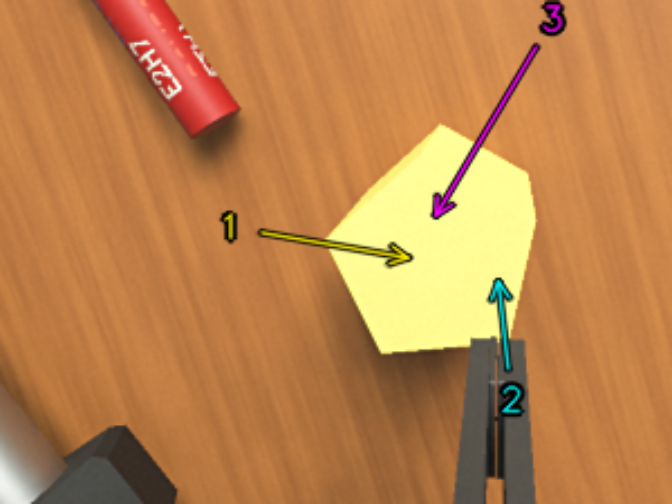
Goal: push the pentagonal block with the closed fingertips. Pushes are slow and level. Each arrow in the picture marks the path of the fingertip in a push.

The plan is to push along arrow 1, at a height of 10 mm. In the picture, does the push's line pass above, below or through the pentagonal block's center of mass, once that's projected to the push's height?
Below it

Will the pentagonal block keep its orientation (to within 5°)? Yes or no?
No
